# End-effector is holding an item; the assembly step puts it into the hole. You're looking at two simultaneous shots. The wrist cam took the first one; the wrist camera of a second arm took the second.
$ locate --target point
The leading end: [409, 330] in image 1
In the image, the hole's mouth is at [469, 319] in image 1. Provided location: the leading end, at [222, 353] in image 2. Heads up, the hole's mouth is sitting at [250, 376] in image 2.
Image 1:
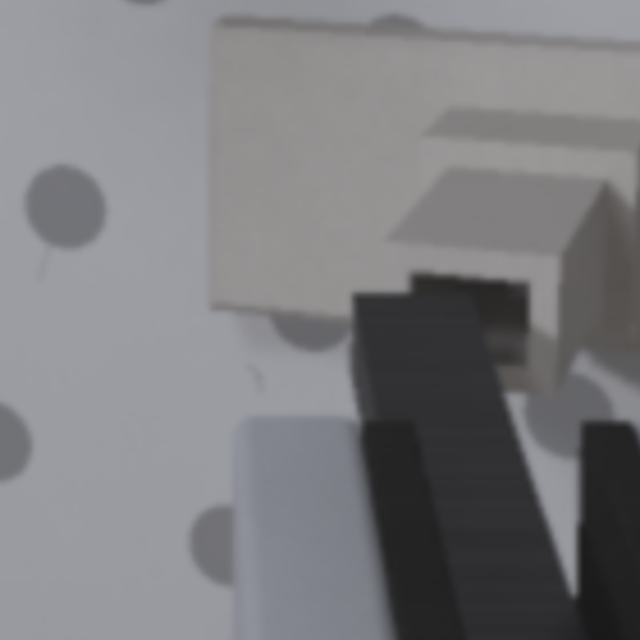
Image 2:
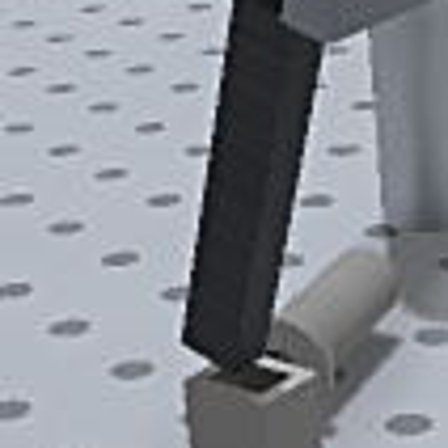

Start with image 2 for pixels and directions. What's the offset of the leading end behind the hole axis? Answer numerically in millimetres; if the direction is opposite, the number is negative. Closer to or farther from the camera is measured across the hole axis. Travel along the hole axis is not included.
+1.9

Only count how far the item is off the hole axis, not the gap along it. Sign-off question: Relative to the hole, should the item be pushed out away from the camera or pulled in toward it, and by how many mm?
In toward the camera, 1.9 mm

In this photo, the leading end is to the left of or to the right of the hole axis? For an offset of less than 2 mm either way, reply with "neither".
Left

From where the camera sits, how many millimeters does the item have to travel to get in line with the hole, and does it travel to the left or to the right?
2.8 mm, to the right

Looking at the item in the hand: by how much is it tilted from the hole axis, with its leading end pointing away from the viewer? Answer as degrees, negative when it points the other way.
+13

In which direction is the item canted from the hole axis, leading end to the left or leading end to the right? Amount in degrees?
Left, 12 degrees

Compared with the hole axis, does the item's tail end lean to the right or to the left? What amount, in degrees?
Right, 12 degrees
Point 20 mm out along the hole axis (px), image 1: [397, 424]
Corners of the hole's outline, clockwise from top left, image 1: [410, 271], [530, 282], [528, 367], [408, 355]
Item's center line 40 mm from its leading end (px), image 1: [481, 612]
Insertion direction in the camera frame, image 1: [0.30, -0.16, 0.94]
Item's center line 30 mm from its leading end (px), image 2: [265, 103]
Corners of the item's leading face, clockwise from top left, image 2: [186, 346], [212, 331], [257, 360], [231, 375]
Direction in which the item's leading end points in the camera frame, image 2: [-0.14, 0.76, 0.63]
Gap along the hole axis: 2.1 mm
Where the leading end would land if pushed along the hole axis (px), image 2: [223, 371]
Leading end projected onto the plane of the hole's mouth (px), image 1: [416, 320]

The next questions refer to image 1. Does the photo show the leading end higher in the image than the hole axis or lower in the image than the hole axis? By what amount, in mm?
Lower, 0.4 mm

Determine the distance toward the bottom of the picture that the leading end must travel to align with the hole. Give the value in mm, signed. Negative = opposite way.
-0.4

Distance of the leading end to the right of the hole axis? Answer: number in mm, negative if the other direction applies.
-3.3
